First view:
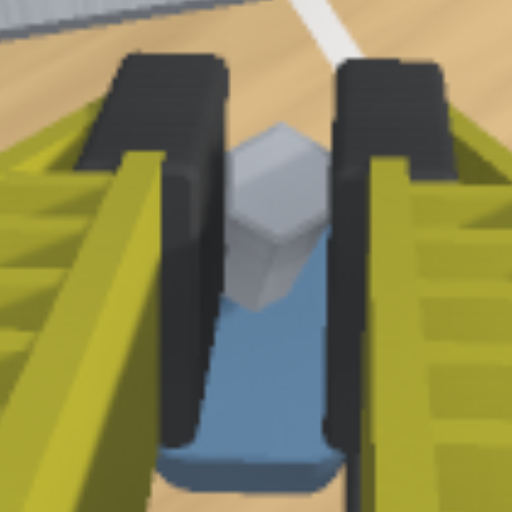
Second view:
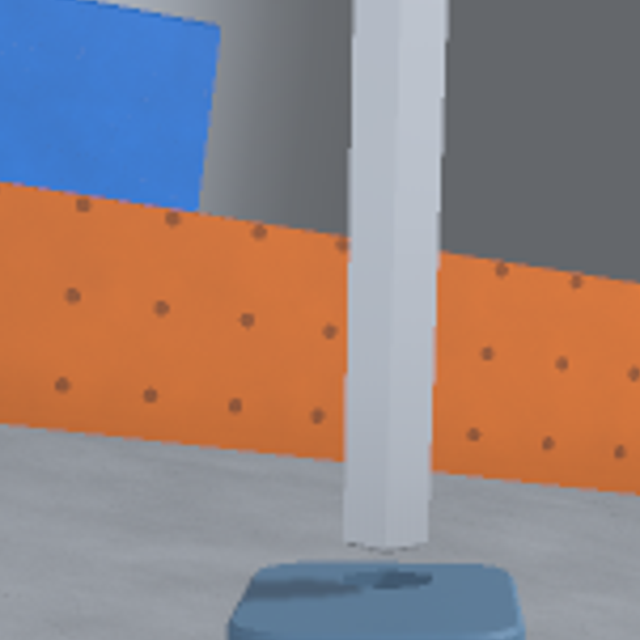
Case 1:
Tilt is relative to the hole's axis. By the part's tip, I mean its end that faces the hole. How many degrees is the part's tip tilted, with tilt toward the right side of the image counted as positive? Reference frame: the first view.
-2°
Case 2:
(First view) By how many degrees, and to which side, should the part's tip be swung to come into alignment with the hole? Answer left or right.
2 degrees, right
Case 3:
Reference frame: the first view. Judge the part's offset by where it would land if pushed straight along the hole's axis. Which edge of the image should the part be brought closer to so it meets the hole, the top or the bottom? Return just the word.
top
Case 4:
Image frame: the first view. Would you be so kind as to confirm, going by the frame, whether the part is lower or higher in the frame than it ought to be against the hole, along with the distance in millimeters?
Lower, 2.4 mm
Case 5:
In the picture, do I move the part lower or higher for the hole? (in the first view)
Move it higher in the picture.
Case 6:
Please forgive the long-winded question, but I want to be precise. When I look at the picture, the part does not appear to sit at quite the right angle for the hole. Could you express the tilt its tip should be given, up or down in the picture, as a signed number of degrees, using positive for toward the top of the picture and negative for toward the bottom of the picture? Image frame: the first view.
-9°
